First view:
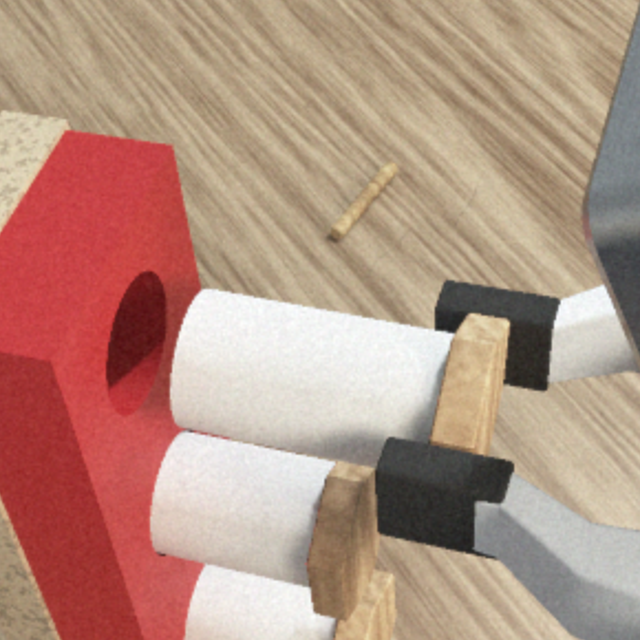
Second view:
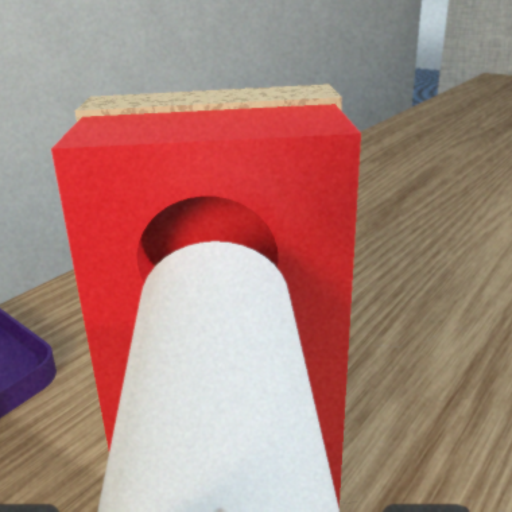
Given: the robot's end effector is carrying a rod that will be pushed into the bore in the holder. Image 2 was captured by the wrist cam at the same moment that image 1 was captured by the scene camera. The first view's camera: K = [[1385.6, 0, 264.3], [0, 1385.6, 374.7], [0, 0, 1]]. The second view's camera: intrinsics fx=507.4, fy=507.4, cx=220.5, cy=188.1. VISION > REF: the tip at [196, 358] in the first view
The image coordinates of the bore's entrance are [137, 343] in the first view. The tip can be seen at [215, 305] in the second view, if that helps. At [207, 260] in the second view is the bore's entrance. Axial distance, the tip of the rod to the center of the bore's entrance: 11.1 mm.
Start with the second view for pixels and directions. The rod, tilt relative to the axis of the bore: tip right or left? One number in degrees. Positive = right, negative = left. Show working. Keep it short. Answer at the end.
Tip at [215, 305]
30 mm back along its center line: [217, 449]
If it were straight, that would be at [212, 444]
The difference has a component of 4.9 px right
At about 7.64 px/mm, that's 4.9 / 7.64 = 0.6 mm
Its tail end leans asin(0.6 / 30) = 1° that way, so its tip points left
Answer: -1

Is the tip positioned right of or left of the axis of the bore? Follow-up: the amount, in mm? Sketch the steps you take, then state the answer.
Tip at [215, 305], bore at [207, 260]
Gap along the axis ≈ 11.1 mm
Pushed straight in, it lands at [215, 273]
Its miss has a component of 8.5 px right
Scale that way ≈ 4.9 px/mm
Offset = 8.5 / 4.9 = 1.7 mm
Answer: right, 1.7 mm

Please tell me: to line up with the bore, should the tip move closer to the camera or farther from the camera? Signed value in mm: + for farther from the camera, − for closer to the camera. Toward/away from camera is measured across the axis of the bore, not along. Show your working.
The second view: tip at [215, 305], bore at [207, 260]
The first view: tip at [196, 358], bore at [137, 343]
Let g be the gap along the axis, d the offset away from the second view's camera, and s the offset to the right in the second view
s ≈ 1.7 mm
In the second view it looks 8.2 mm out along the axis: 0.52 g + 0.86 d - 0.01 s = 8.2
In the first view it looks 11.6 mm out along the axis: 0.93 g + 0.27 d + 0.26 s = 11.6
Solving: g = 11.2 mm, d = 2.8 mm
Answer: -2.8

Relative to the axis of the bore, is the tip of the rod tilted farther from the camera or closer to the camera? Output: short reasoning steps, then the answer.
If it were straight, the rod would be seen about 36° from end-on
It's seen about 38° from end-on
Its tail end leans 38 - 36 = 2° farther from the camera, so its tip points closer to the camera
Answer: closer
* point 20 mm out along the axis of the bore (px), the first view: [234, 361]
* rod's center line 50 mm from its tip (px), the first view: [449, 408]
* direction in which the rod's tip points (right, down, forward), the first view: [-0.95, -0.19, 0.25]
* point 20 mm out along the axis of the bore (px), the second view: [204, 323]
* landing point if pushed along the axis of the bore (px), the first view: [143, 348]

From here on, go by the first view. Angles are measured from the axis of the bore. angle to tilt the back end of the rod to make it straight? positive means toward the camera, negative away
+2°

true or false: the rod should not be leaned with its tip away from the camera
false

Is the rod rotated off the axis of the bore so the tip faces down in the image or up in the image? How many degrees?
0 deg
